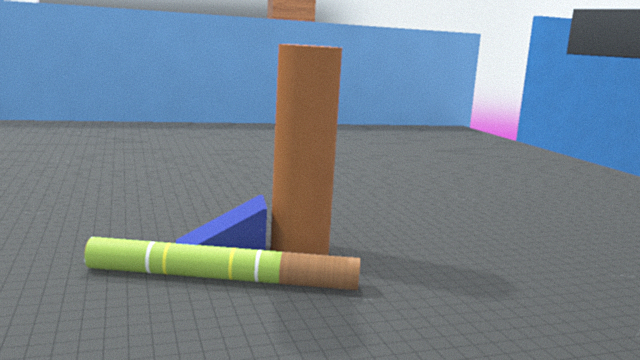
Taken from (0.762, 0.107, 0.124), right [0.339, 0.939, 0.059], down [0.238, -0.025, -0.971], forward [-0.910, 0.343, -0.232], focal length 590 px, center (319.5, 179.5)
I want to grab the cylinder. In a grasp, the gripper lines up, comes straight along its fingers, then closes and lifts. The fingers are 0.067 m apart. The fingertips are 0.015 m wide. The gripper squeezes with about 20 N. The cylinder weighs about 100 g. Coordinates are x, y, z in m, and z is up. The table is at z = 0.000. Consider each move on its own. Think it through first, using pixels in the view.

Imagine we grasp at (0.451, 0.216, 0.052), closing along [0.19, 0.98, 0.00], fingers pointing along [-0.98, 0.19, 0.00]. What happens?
Open fingertips: (248, 166) and (364, 169)
Their height above the table: 0.052 m
Way in: clear.
The fingers overlap it by 0.013 m from their tips.
Width at the pads: 0.033 m
Once gripped, the pads press on it about 15° from head-on.
Weight: about 100 g
Center of mass: (304, 152)
The pads can hold that.
Answer: It's held firmly, and lifts cleanly.

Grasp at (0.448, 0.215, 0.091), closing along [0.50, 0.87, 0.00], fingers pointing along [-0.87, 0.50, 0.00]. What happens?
Open fingertips: (250, 93) and (367, 102)
Their height above the table: 0.091 m
Way in: clear.
The fingers overlap it by 0.016 m from their tips.
Width at the pads: 0.034 m
Once gripped, the pads press on it about 5° from head-on.
Weight: about 100 g
Center of mass: (304, 152)
The pads can hold that.
Answer: It's held firmly, and lifts cleanly.

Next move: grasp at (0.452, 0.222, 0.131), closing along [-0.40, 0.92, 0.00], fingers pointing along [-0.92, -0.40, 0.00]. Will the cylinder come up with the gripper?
Open fingertips: (276, 21) and (366, 28)
Their height above the table: 0.131 m
Way in: clear.
Between the pads: nothing. They close 0.004 m to the side of it.
Answer: No

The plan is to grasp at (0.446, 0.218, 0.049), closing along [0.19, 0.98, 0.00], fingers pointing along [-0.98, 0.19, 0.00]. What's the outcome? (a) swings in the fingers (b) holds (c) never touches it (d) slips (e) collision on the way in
Open fingertips: (249, 168) and (363, 171)
Their height above the table: 0.049 m
Way in: clear.
The fingers overlap it by 0.019 m from their tips.
Width at the pads: 0.034 m
Once gripped, the pads press on it head-on.
Weight: about 100 g
Center of mass: (304, 152)
The pads can hold that.
Answer: b
